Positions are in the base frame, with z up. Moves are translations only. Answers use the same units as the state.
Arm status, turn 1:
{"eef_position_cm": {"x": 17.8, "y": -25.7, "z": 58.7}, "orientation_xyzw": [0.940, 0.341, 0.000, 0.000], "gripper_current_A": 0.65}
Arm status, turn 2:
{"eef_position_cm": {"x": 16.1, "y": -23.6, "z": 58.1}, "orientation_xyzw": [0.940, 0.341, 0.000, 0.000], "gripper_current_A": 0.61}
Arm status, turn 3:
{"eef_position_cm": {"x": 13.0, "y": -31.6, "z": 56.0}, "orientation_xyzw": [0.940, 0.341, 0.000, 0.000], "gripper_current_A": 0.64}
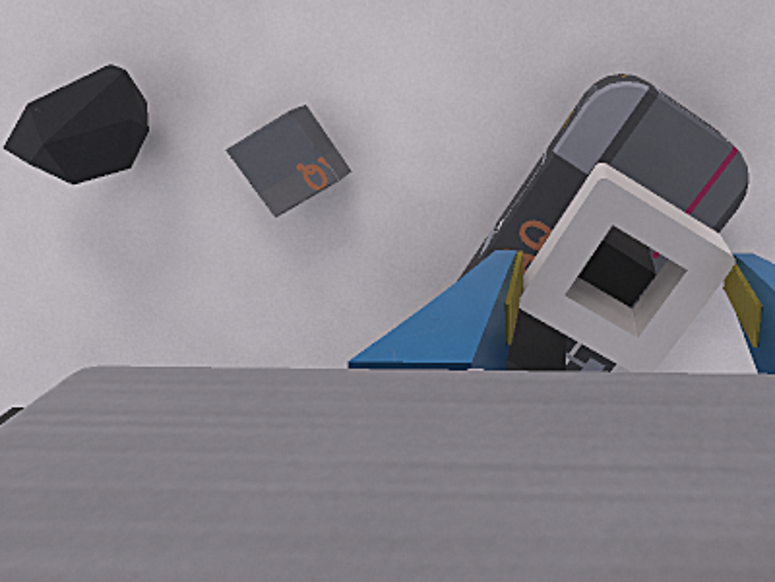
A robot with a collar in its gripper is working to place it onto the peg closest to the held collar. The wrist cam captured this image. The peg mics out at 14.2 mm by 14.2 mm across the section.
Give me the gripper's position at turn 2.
{"x": 16.1, "y": -23.6, "z": 58.1}
